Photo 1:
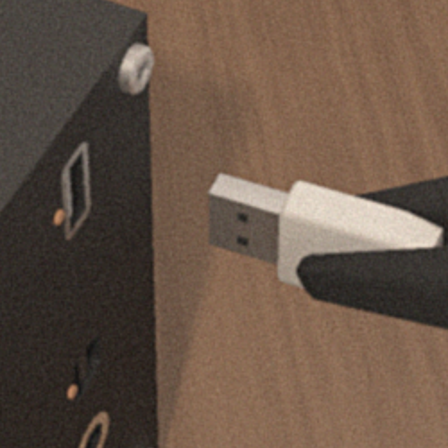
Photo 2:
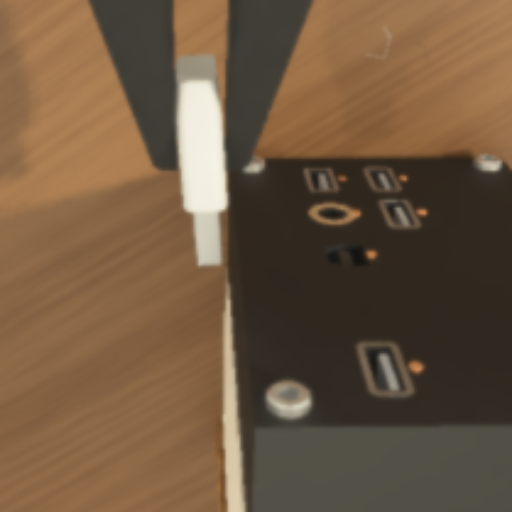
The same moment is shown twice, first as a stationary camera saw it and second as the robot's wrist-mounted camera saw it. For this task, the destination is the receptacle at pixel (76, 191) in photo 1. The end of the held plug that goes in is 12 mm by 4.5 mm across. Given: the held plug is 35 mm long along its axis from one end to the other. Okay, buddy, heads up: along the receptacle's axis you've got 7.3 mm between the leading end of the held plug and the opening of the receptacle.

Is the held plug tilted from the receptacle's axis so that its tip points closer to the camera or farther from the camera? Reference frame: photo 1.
Closer

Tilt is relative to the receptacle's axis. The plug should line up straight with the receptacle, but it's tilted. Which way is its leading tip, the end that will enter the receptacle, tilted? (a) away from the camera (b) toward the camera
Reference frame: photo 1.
b

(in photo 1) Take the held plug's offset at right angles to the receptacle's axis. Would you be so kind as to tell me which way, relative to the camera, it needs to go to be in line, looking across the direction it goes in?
Toward the camera

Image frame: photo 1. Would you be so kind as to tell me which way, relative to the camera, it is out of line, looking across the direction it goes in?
Away from the camera

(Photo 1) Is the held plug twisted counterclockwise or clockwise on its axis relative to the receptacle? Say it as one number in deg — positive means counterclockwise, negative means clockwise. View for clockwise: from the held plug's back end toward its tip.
0.0

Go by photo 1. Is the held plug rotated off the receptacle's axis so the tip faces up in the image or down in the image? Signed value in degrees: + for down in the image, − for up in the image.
3.0

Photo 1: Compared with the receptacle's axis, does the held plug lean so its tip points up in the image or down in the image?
Down

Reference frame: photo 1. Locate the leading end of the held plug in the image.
[213, 208]

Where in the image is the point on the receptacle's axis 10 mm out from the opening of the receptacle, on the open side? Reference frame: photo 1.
[141, 215]

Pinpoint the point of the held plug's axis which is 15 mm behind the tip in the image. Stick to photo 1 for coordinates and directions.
[305, 236]

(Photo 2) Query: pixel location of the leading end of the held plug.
[209, 250]

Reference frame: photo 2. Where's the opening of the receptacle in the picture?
[384, 367]

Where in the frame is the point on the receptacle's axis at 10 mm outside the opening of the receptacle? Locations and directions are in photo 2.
[390, 317]

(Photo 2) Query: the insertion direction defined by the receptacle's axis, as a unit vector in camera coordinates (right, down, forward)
[0.00, 0.87, 0.49]

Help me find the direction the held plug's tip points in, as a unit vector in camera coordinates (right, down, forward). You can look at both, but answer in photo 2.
[0.07, 0.87, 0.49]

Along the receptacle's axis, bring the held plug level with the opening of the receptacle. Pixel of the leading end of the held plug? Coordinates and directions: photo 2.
[209, 283]

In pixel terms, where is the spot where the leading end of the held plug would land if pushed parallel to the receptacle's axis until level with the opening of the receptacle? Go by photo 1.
[170, 193]

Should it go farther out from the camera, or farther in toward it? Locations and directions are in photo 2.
Farther in toward the camera, 24 mm.

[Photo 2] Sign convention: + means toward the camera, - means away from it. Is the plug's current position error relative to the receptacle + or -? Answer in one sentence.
The error is -.

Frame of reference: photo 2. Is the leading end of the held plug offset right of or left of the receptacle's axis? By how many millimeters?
32 mm left
